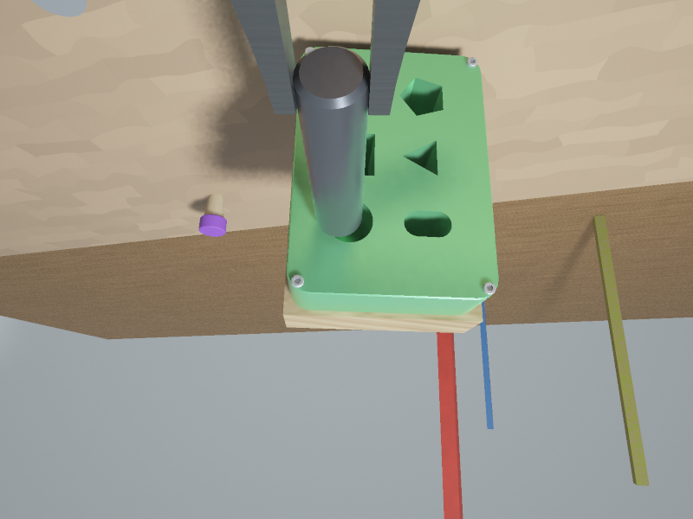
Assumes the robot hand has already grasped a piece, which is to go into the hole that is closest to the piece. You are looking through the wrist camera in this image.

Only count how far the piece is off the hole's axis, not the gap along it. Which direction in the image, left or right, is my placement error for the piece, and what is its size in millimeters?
Left, 5.3 mm
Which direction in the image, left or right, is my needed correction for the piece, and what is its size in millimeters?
Right, 5.3 mm
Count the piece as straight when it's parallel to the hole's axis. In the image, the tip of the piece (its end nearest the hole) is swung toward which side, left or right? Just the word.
right
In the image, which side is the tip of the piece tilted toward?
Right
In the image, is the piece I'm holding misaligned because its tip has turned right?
Yes
